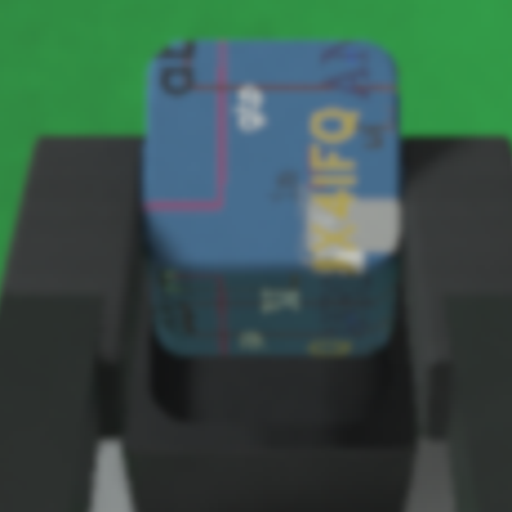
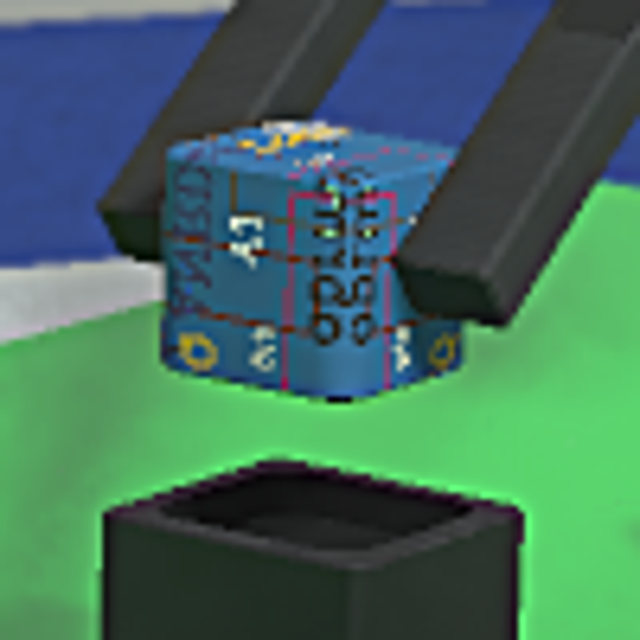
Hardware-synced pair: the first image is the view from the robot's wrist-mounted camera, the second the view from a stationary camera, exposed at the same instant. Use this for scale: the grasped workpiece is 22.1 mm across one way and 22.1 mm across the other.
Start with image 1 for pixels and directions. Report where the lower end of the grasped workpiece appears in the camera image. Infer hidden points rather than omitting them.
x=273, y=246
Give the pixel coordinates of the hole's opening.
x=269, y=309
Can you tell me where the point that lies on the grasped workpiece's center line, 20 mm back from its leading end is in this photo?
x=273, y=151
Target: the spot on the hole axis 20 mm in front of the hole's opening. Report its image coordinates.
x=268, y=226
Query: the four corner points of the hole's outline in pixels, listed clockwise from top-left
x=153, y=201, x=384, y=202, x=390, y=423, x=147, y=423
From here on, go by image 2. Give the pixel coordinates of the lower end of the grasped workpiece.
x=312, y=367
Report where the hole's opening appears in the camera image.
x=315, y=509
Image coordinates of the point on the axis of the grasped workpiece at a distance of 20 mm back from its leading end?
x=320, y=153
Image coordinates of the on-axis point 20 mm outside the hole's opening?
x=323, y=299
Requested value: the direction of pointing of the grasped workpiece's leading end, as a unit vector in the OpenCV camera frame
[-0.06, 0.95, 0.31]
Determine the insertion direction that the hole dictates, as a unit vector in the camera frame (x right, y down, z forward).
[-0.05, 0.95, 0.31]
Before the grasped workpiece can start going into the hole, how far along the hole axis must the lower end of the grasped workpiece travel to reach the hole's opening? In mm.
13.7 mm
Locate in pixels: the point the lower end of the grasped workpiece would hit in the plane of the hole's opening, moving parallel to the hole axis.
x=307, y=510
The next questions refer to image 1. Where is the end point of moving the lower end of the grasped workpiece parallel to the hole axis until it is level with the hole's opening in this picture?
x=273, y=302
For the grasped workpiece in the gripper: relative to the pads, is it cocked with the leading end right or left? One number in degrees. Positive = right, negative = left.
0
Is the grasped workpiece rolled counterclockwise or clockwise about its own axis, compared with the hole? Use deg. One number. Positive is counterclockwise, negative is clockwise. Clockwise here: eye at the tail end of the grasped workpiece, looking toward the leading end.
0
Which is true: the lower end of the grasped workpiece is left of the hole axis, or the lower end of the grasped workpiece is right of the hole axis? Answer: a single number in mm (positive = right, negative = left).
+0.4
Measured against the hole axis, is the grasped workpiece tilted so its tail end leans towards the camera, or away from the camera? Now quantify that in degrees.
0°
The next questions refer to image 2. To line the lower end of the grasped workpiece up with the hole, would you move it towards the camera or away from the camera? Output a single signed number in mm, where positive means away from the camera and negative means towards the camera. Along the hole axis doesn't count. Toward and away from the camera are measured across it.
+0.4
